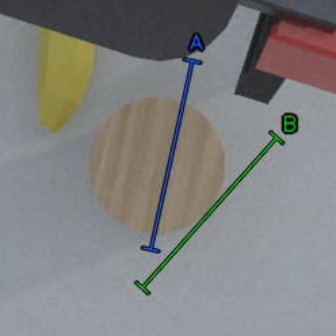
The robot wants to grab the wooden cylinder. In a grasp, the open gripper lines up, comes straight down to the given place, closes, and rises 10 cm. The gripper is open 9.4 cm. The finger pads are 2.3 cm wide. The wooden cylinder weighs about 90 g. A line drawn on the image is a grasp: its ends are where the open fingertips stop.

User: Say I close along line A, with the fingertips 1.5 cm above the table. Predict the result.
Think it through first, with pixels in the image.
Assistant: Open fingertips: (150, 249) and (192, 61)
Way in: clear.
The fingers overlap it by 3.8 cm from their tips.
Width at the pads: 6.0 cm
Once gripped, the pads press on it head-on.
Weight: about 90 g
Center of mass: (159, 168), 0.4 cm horizontally from the middle of where it's gripped
The pads can hold that.
Answer: It's held firmly, and lifts cleanly.
